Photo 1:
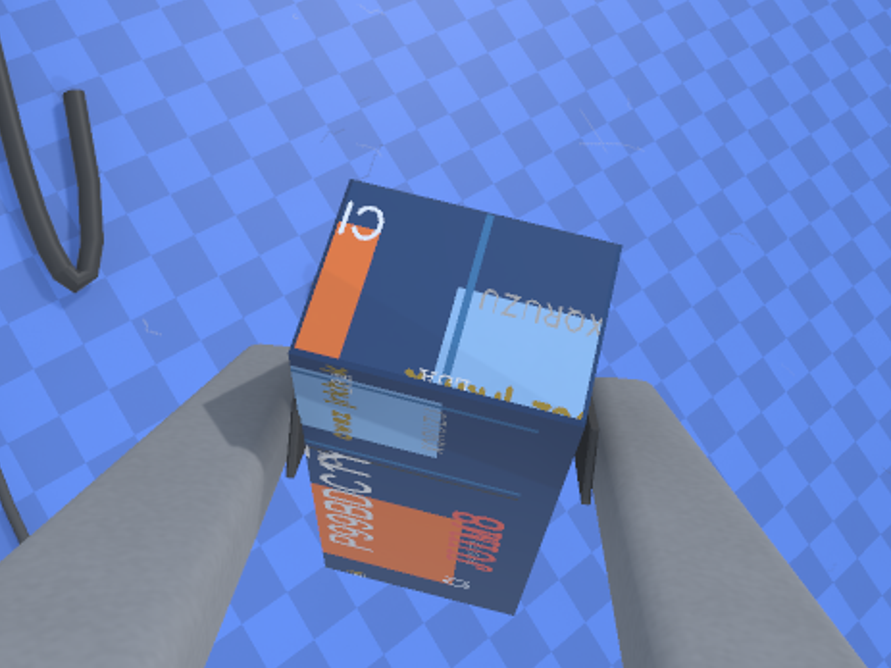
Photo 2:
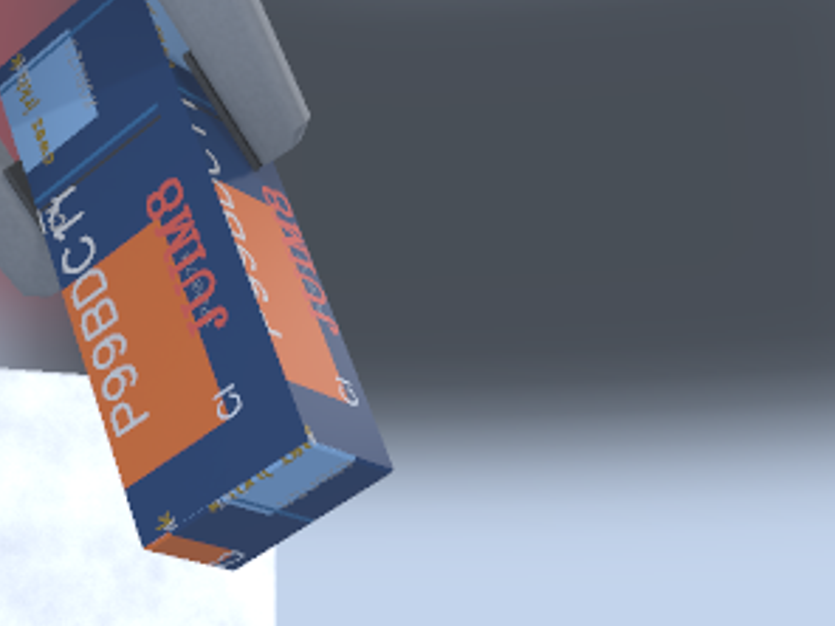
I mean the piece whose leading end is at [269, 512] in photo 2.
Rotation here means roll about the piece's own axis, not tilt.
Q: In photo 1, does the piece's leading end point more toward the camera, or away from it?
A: away
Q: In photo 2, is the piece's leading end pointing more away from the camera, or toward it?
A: toward
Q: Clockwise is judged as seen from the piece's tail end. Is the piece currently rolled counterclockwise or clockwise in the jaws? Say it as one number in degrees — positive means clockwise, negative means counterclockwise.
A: 9
